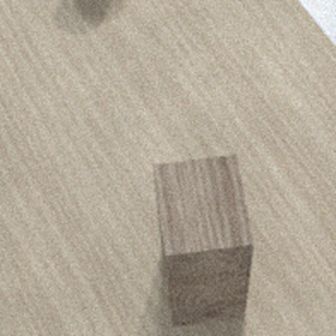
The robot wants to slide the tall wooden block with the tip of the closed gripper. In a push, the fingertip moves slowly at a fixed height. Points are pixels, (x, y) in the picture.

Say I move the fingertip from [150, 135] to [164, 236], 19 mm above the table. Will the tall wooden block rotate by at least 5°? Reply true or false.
true
